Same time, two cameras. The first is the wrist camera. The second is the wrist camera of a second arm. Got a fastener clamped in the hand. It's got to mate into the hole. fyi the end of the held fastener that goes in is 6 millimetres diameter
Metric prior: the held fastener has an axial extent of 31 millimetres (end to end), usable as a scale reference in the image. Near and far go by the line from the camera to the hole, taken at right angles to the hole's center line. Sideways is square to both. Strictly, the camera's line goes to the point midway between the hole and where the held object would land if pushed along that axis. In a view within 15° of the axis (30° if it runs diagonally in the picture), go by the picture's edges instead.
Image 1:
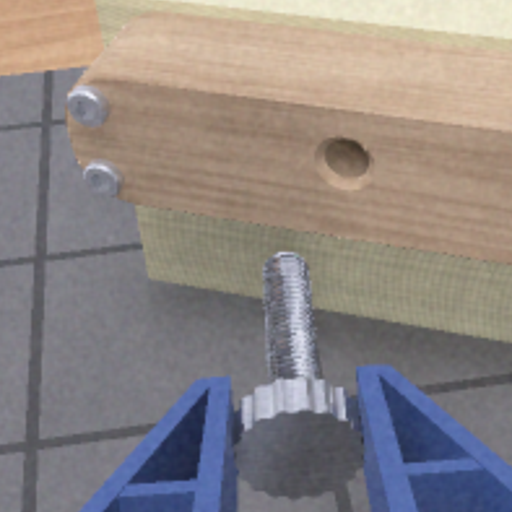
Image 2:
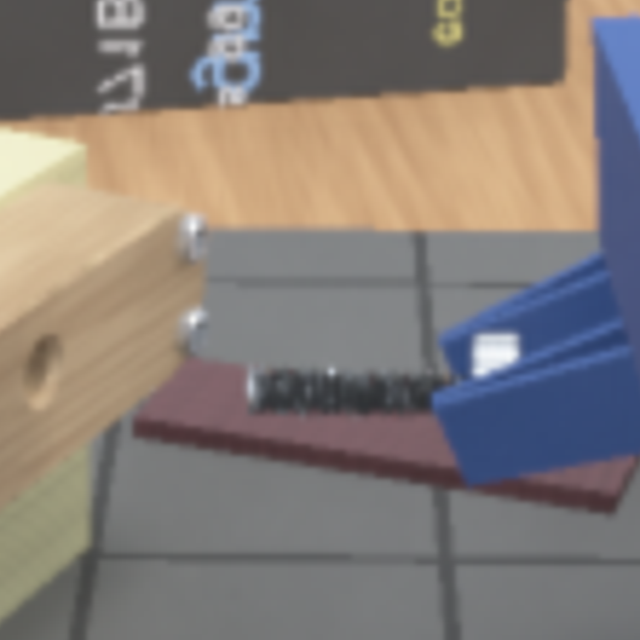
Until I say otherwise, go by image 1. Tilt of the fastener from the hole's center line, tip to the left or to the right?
left

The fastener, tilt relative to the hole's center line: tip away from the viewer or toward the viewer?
away

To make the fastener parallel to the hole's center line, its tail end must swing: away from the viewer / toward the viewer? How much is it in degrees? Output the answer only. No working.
away, 10 deg

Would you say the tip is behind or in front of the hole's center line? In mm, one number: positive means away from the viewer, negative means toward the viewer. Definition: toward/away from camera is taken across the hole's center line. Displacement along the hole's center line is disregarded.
-3.1

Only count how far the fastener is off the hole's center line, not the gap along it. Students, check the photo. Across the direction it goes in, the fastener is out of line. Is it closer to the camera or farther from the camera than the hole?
Closer
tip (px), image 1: (285, 269)
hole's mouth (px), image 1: (344, 164)
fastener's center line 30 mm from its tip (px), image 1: (298, 446)
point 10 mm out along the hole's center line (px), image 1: (324, 204)
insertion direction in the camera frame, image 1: [0.29, -0.67, 0.68]
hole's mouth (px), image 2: (44, 371)
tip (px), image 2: (249, 390)
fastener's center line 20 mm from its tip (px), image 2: (418, 395)
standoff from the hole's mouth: 28.1 mm
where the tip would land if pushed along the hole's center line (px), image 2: (45, 346)
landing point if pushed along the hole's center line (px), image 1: (346, 145)
